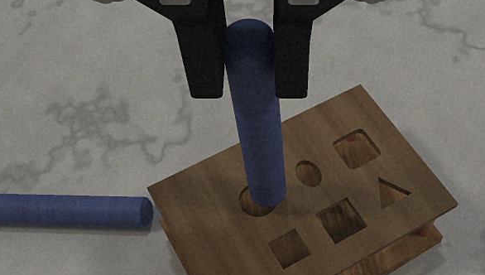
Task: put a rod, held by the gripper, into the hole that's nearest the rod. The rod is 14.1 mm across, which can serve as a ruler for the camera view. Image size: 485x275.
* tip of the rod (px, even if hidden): (268,192)
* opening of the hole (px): (257,199)
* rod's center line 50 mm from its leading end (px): (257,113)
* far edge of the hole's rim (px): (256,182)
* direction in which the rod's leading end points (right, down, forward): [0.04, 0.50, 0.87]
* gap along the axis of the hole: 5.6 mm
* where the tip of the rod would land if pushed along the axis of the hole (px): (268,199)
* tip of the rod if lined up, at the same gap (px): (257,192)
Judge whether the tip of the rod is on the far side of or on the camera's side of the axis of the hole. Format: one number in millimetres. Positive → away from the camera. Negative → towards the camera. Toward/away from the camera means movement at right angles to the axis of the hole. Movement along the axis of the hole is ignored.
-0.5
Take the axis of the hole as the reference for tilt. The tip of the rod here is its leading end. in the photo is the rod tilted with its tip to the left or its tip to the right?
right
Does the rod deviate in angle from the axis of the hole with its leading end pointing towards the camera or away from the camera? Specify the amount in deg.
towards, 1°
